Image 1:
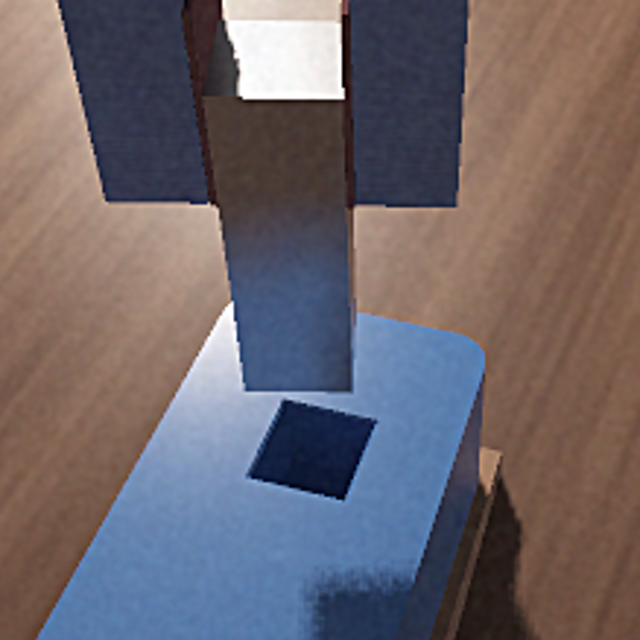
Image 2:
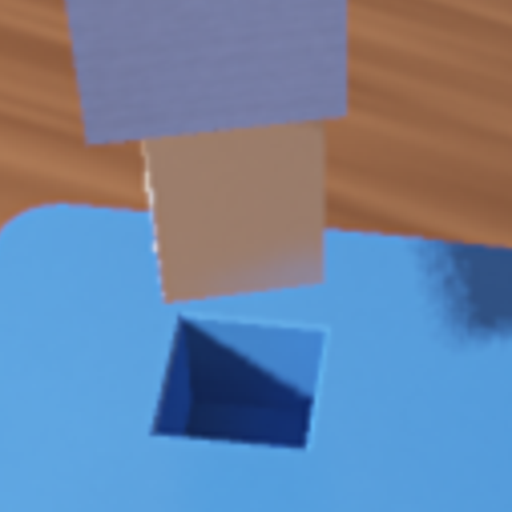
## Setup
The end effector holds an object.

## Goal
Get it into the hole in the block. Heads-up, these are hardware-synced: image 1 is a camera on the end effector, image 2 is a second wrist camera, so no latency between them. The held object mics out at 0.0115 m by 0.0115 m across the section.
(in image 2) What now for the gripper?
Twist the object 17° clockwise, as seen from its rear end. Then push it straight in.
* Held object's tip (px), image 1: (302, 352)
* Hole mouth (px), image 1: (313, 448)
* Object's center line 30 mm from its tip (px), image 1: (284, 131)
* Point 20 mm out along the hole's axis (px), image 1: (300, 337)
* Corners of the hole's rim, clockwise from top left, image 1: (284, 401), (375, 422), (344, 499), (248, 476)
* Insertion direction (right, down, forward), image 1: [-0.02, 0.68, 0.74]
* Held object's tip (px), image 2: (234, 235)
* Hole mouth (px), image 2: (242, 378)
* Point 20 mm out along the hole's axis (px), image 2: (233, 214)
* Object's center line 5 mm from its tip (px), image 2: (231, 188)
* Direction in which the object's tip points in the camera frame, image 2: [-0.04, 0.68, 0.73]
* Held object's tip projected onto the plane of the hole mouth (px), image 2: (242, 378)
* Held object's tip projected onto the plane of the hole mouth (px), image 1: (313, 448)
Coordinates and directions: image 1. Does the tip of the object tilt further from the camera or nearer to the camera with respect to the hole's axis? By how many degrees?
0°
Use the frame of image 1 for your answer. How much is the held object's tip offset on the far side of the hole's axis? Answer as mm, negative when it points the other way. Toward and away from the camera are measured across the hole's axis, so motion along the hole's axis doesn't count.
0.0
